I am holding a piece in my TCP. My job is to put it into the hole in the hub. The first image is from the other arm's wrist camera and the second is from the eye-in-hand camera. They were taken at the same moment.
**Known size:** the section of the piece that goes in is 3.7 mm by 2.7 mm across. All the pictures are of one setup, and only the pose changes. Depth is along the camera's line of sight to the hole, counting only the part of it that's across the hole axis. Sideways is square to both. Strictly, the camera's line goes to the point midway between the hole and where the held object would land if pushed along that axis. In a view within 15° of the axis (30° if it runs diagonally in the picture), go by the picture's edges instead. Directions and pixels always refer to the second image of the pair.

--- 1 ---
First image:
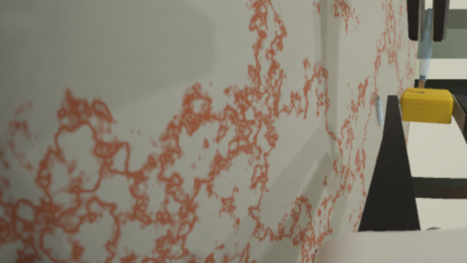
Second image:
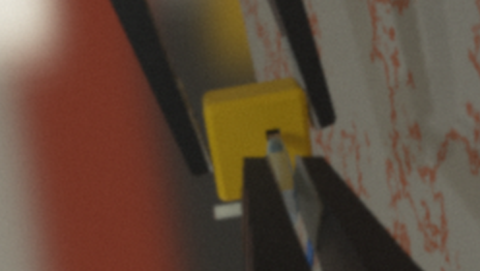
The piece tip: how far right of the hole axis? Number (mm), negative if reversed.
0.0
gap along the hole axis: 2.5 mm

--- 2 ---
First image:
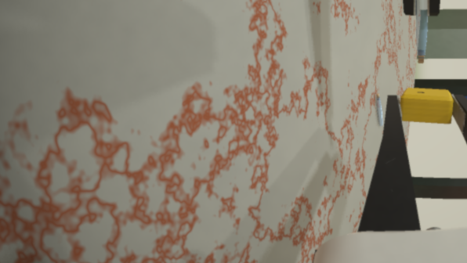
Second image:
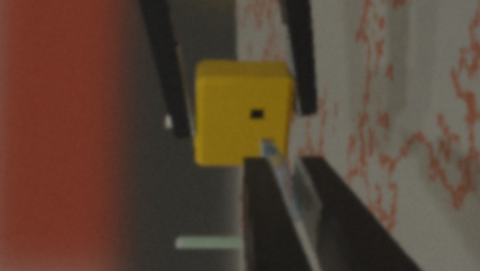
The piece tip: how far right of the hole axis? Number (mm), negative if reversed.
0.9
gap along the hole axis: 18.2 mm

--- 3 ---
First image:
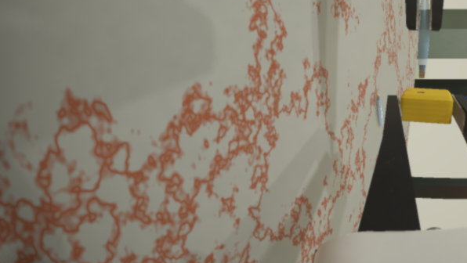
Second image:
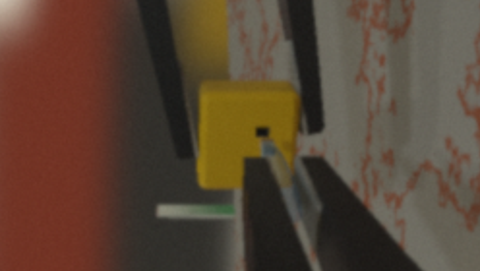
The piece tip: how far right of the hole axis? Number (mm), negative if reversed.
0.0
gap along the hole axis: 9.0 mm

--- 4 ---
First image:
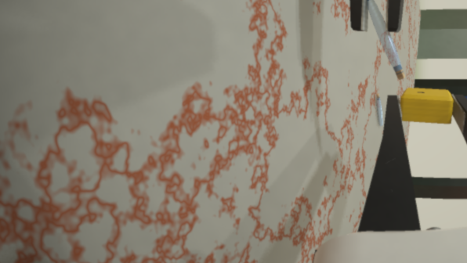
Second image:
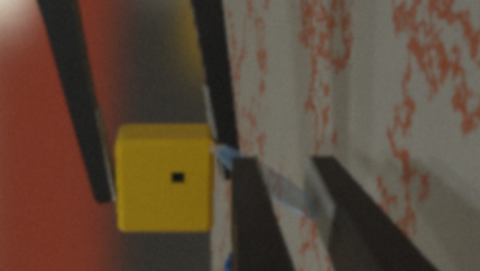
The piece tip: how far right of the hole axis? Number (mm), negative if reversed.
12.0
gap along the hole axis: 9.4 mm
